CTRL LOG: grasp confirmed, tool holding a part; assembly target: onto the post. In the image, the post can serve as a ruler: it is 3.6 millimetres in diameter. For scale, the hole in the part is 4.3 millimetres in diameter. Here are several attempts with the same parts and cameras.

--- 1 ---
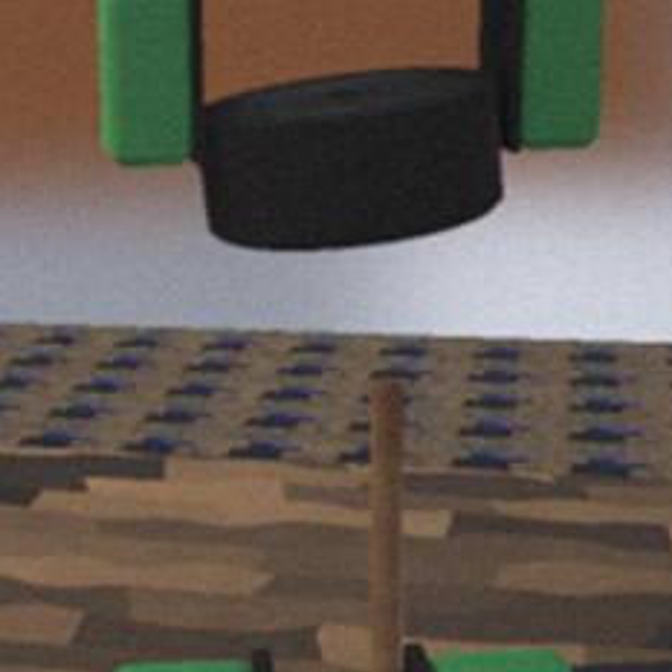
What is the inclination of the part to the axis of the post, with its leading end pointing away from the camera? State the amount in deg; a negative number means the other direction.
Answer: 3
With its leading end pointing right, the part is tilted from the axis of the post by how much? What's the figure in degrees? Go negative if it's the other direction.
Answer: 6
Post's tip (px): (387, 380)

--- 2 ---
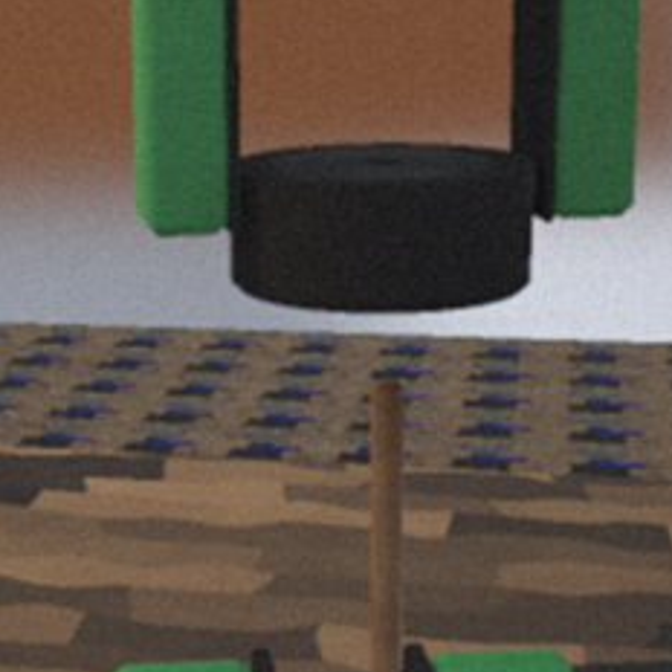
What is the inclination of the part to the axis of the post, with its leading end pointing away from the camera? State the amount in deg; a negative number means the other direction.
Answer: 0
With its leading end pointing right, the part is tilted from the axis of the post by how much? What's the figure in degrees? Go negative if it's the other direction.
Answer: 0
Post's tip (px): (387, 380)

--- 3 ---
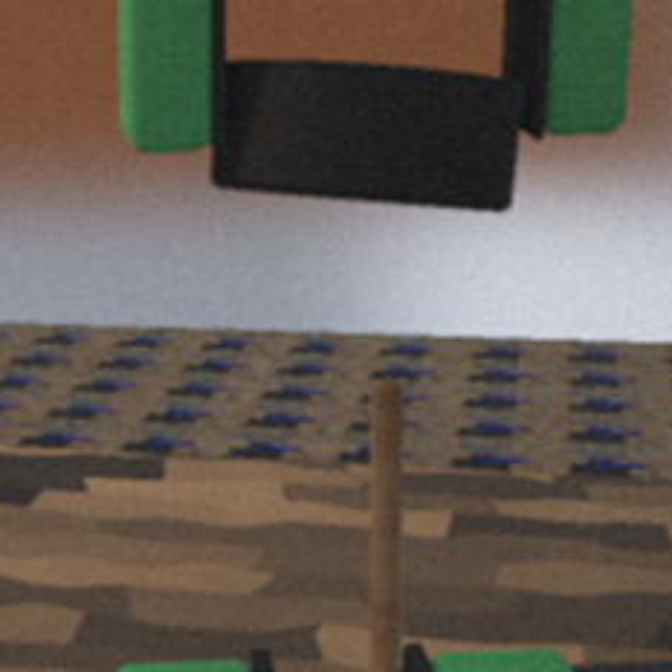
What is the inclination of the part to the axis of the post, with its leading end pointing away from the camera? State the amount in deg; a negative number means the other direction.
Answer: -10
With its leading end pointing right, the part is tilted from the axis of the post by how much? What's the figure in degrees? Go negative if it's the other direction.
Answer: -5
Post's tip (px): (387, 380)

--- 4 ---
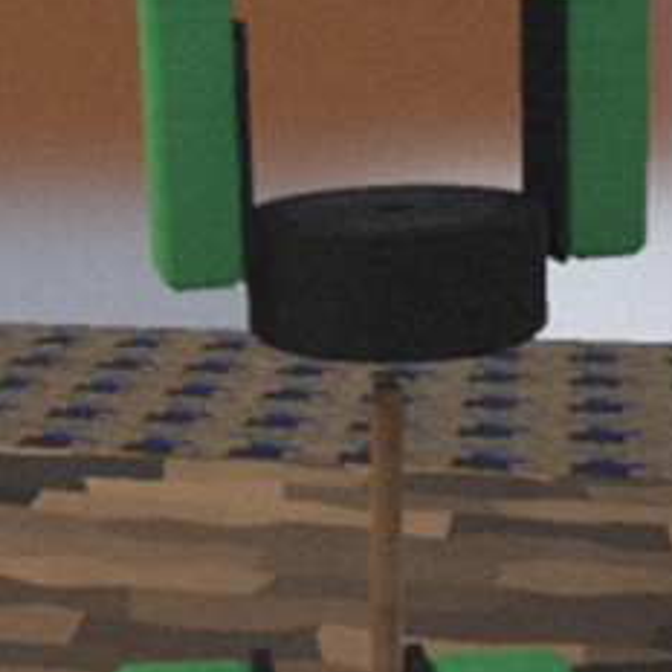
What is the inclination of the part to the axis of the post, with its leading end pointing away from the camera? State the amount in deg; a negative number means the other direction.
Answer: 0
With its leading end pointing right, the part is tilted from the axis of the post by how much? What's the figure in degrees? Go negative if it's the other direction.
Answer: 2
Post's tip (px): (387, 380)

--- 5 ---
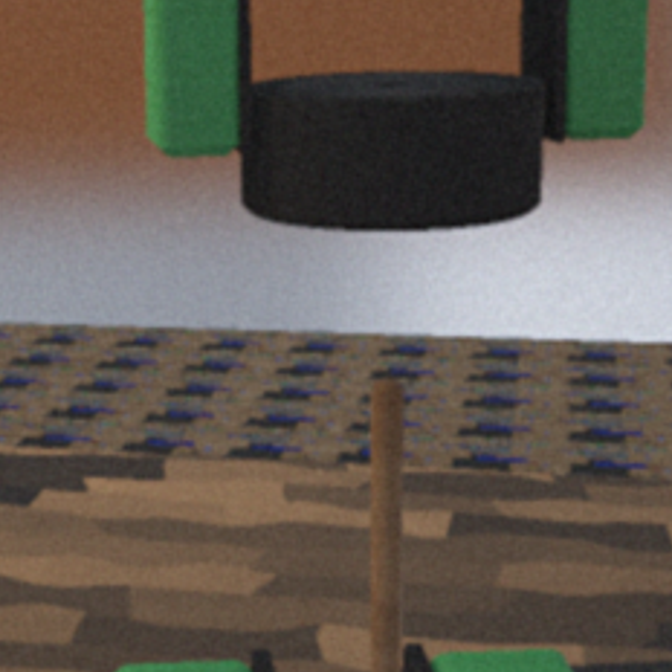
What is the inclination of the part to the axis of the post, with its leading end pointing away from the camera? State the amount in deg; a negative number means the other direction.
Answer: 0
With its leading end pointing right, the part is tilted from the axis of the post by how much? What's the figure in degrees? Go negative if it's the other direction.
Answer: 0
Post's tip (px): (387, 380)

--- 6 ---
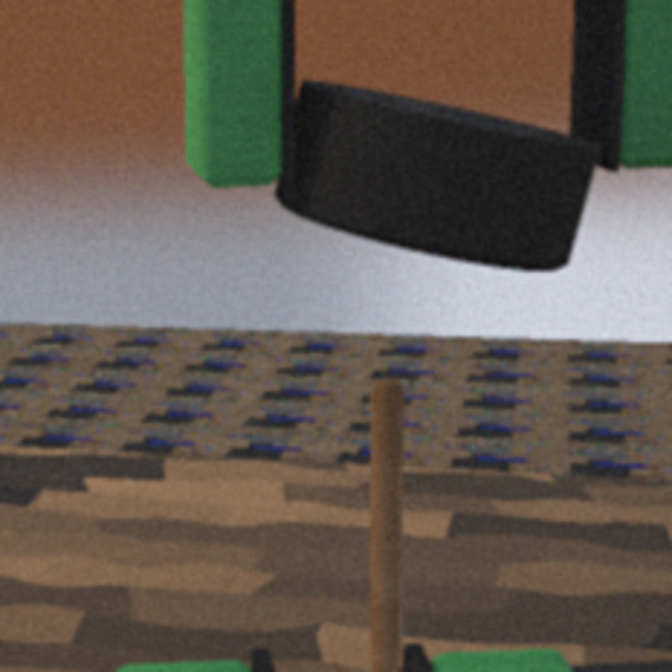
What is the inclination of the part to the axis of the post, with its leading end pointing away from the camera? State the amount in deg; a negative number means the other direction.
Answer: -3
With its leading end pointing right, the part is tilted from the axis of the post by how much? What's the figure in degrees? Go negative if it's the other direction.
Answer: -13
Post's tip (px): (387, 380)

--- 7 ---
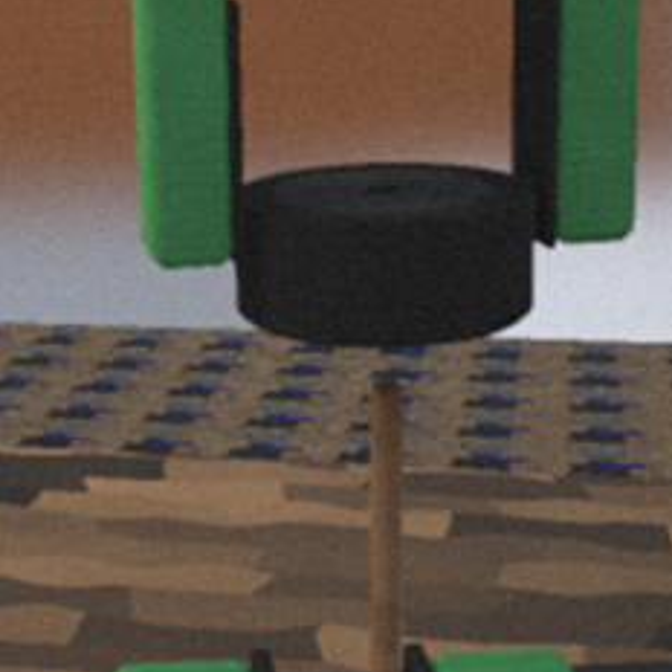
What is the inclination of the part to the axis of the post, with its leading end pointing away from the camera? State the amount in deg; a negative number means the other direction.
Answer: 3
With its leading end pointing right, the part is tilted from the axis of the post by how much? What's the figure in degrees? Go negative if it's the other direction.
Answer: 1
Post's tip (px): (387, 380)

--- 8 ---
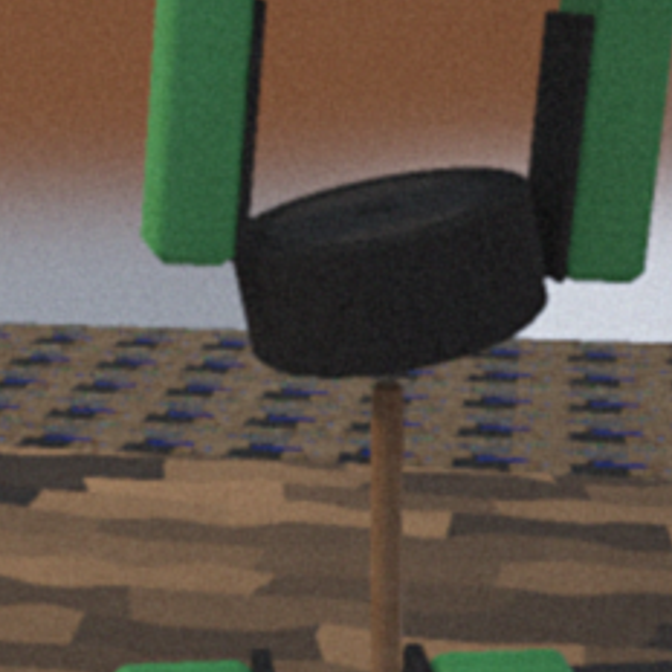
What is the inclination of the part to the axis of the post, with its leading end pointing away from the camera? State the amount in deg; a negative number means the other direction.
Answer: 4
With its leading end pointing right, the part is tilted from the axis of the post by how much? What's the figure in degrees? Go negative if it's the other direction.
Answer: 11
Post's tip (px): (387, 380)
